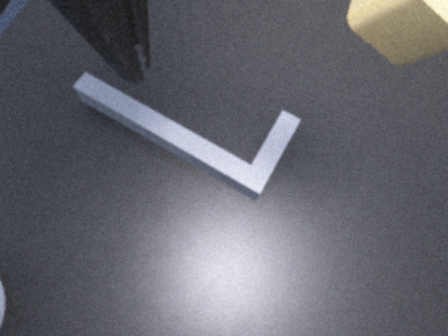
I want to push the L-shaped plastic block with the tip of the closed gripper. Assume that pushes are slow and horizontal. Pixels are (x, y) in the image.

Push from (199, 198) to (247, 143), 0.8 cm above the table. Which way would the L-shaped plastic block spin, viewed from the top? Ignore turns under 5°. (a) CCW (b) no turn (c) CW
a
